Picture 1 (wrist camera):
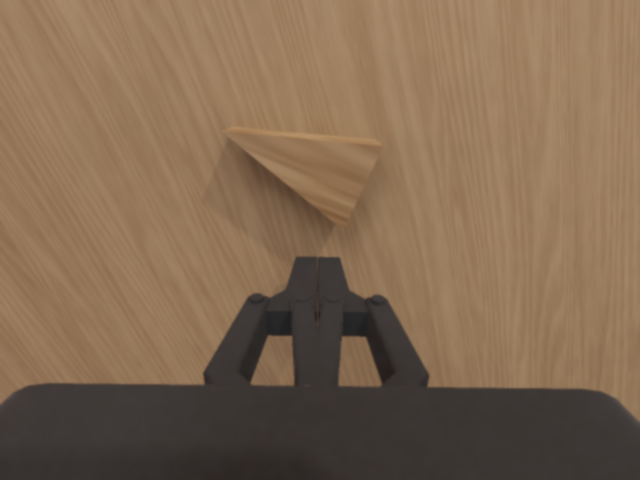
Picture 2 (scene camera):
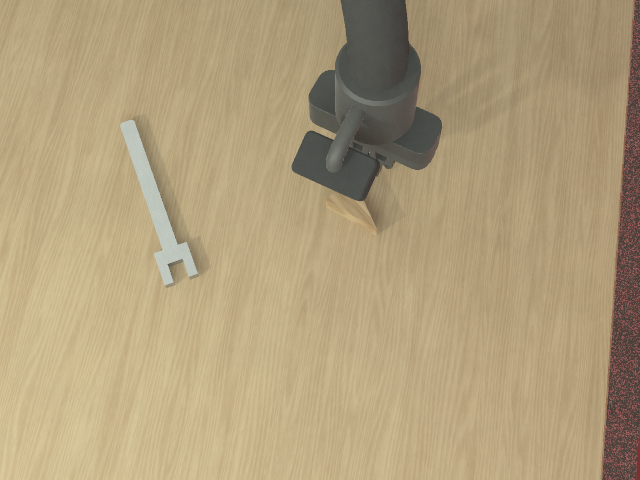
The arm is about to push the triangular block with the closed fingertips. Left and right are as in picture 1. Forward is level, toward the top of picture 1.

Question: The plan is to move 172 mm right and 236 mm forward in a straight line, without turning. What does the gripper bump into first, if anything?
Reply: The triangular block
